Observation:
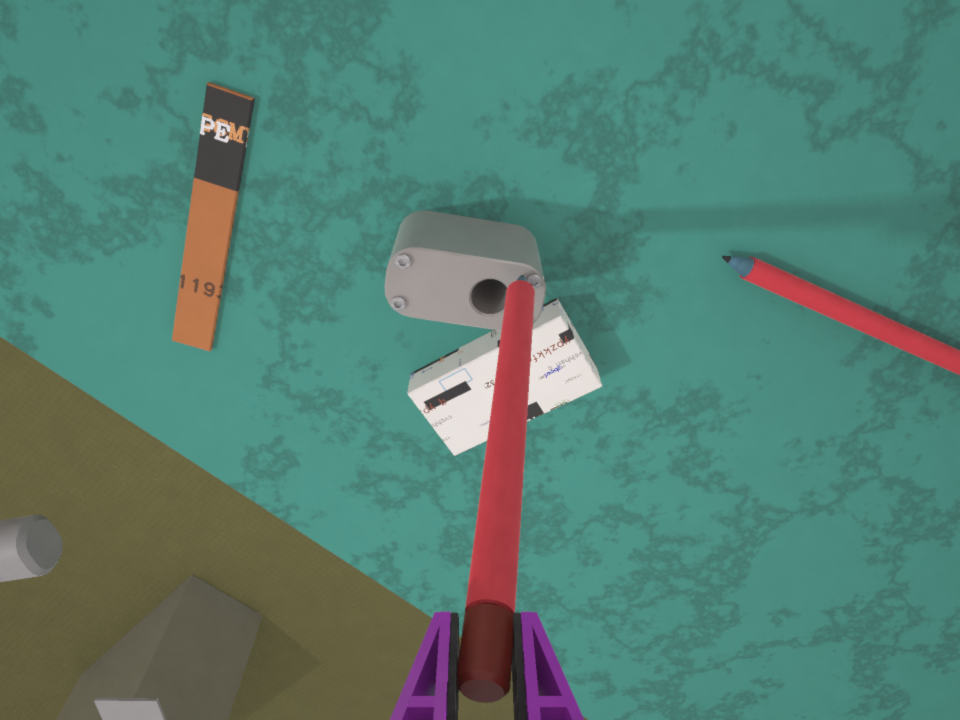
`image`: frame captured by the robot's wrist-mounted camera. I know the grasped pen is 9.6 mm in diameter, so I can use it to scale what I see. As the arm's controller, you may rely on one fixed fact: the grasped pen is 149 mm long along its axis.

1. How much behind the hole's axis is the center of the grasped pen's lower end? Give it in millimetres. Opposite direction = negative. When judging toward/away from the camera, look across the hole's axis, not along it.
-7.3
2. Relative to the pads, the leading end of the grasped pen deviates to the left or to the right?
Right
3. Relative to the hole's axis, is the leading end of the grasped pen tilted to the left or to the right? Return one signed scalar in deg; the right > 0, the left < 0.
6
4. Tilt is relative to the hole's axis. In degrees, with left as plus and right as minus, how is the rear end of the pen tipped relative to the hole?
+6°
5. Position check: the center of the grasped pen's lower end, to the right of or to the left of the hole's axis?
Right
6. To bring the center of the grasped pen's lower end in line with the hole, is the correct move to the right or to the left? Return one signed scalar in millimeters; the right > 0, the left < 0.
-11.9
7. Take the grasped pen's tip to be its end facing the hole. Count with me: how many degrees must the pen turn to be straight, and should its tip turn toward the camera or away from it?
5 degrees, away from the camera.
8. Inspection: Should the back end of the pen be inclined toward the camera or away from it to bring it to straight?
The back end should be inclined 5° toward the camera.
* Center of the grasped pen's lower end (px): (522,275)
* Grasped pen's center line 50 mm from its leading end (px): (514,358)
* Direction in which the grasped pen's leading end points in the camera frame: [0.10, -0.58, 0.81]
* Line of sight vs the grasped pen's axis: 28°
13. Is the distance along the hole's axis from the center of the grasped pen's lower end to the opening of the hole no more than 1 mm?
Yes
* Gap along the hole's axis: 0.2 mm
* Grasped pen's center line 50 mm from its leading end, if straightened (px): (531,344)
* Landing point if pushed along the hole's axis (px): (522,275)
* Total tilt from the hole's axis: 8°
